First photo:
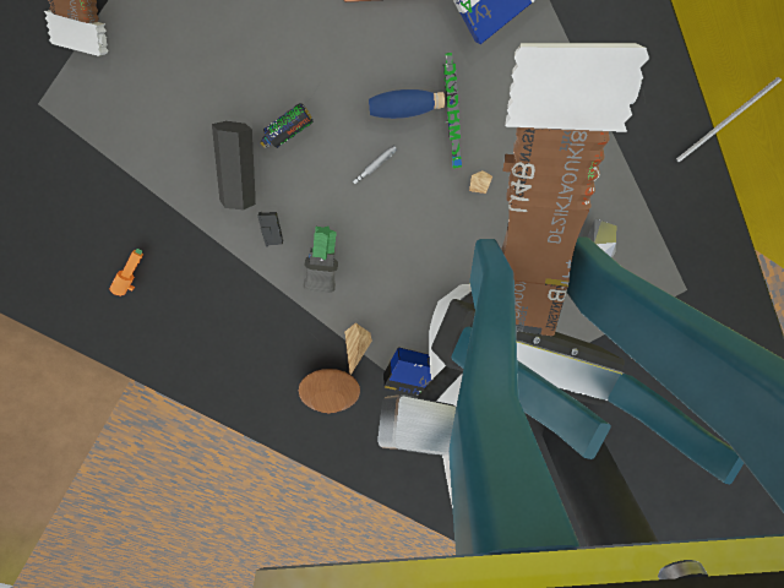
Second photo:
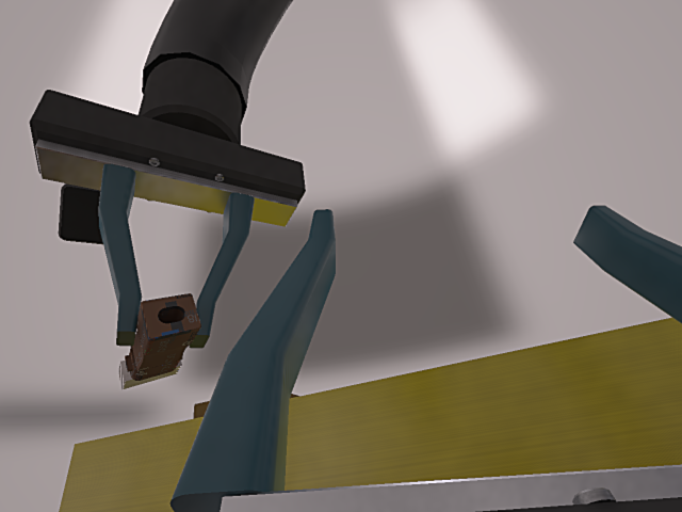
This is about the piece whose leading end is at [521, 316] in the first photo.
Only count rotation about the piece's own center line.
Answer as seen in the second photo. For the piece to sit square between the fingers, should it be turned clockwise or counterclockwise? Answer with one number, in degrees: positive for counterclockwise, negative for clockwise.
-19
